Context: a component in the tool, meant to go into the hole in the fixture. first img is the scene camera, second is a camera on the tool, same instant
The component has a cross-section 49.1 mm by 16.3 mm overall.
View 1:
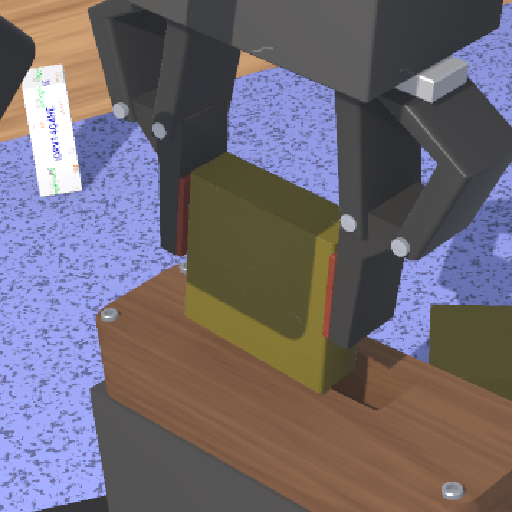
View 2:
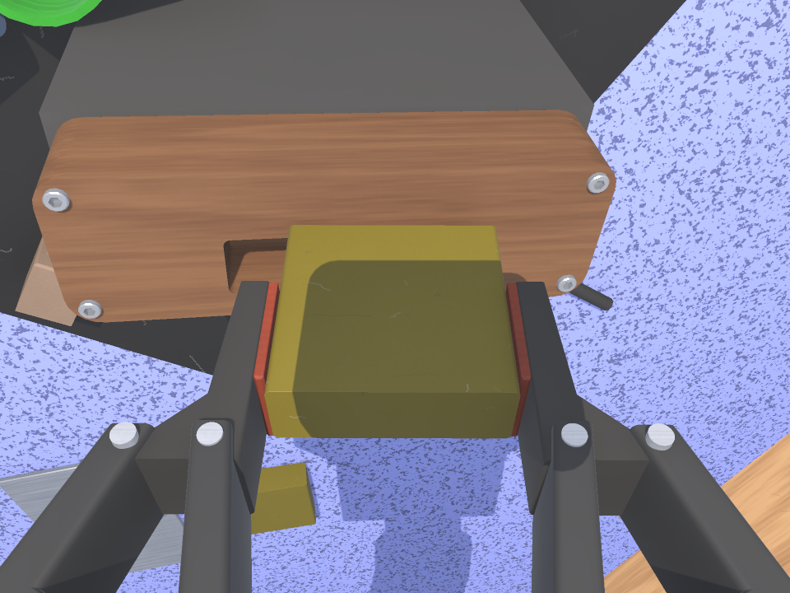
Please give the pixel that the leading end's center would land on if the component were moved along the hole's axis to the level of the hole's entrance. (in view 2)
(390, 239)
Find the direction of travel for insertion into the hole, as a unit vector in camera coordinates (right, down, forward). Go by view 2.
[-0.15, -0.68, 0.72]
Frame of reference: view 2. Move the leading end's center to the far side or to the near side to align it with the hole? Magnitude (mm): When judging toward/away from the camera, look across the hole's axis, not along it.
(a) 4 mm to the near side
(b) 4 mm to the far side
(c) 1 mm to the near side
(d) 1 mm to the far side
b
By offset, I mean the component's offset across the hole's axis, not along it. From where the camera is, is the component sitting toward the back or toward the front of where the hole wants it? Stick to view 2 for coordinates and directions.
front
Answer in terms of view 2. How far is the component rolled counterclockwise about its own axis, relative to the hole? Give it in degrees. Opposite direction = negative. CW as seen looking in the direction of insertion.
4
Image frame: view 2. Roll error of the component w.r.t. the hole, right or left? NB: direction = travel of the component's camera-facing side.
Left
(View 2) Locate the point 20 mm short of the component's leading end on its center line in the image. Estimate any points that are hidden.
(392, 311)
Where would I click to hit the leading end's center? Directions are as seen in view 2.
(392, 250)
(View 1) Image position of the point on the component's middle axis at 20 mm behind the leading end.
(271, 281)
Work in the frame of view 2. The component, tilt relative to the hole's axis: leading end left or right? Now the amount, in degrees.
9 deg right
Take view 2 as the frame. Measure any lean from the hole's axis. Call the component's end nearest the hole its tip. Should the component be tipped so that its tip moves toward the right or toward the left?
Its tip should move toward the left.
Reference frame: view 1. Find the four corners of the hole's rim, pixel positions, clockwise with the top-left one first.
(239, 344), (280, 317), (419, 381), (378, 412)
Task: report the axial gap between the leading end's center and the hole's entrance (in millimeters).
4
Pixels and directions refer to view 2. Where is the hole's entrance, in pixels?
(327, 263)
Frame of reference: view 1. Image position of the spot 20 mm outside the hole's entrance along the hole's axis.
(320, 300)
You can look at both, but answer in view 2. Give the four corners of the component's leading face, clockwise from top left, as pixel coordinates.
(288, 224), (496, 225), (489, 274), (295, 273)
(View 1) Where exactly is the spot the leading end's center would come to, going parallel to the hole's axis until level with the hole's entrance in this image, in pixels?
(268, 353)
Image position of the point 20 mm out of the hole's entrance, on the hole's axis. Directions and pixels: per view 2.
(334, 319)
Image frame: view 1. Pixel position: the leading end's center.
(267, 340)
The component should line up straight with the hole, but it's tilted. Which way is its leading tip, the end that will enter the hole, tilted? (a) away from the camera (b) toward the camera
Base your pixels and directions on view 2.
b
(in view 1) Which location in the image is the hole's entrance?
(327, 362)
